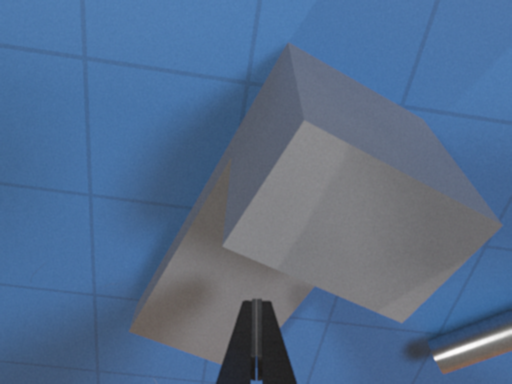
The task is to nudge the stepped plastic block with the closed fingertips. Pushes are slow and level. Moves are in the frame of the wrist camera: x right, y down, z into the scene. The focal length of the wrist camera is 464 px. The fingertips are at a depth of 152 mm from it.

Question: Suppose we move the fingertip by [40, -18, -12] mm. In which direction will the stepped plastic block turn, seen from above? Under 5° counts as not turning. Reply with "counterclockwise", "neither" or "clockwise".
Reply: counterclockwise

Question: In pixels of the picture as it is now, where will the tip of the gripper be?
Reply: [387, 260]

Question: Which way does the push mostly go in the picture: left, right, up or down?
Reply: right

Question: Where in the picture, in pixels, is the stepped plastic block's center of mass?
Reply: [292, 216]

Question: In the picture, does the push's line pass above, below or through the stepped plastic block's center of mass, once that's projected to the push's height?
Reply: Below it

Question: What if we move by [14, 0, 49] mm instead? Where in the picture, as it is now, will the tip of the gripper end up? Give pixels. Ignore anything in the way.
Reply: [289, 281]

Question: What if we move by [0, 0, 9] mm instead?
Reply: [256, 303]

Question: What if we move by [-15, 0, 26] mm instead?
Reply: [218, 292]

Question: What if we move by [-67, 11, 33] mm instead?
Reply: [89, 317]

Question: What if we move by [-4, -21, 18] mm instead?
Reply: [244, 240]
